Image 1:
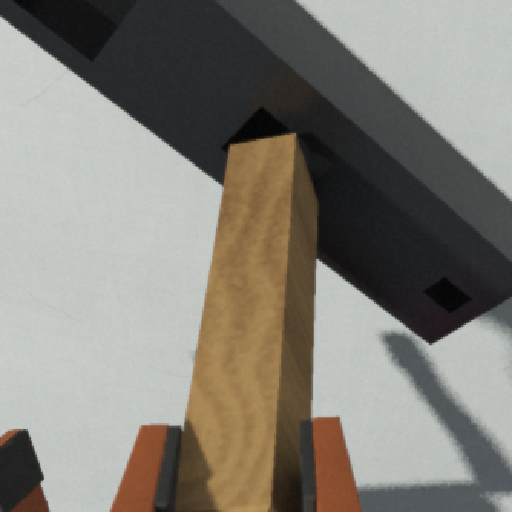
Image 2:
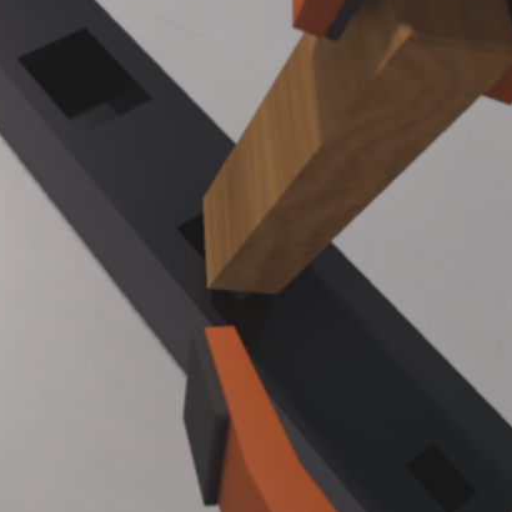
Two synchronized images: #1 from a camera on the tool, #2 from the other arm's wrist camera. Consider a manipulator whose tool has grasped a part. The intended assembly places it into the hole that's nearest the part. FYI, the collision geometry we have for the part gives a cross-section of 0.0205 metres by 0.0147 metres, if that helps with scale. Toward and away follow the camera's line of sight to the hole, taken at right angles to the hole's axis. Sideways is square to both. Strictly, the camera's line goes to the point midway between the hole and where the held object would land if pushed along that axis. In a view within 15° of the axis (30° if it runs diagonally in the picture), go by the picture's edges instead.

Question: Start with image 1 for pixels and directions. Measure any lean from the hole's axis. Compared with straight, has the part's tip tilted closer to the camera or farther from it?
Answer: Closer to the camera.
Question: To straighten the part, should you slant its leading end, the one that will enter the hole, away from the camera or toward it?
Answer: away
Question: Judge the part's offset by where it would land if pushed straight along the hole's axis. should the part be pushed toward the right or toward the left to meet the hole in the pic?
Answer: toward the left
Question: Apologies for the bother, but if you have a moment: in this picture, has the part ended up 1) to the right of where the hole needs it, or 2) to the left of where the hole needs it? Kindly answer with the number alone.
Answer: 1
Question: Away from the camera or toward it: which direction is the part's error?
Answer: Away from the camera.
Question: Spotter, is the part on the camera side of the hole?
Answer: No
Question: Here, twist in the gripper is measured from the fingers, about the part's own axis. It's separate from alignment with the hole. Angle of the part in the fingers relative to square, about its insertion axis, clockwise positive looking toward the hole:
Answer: -14°
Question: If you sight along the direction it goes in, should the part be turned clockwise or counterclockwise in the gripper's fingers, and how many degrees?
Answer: Clockwise, 14 degrees
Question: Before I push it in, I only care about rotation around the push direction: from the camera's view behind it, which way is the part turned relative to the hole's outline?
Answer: Clockwise
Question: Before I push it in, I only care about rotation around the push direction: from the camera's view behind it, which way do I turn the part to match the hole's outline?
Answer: Counterclockwise
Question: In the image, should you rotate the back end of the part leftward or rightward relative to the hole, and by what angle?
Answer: Leftward, 8°
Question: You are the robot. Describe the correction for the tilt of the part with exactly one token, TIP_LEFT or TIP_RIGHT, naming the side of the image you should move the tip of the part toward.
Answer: TIP_RIGHT
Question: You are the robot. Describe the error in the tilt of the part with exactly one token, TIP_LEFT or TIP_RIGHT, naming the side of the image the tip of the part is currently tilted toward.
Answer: TIP_LEFT
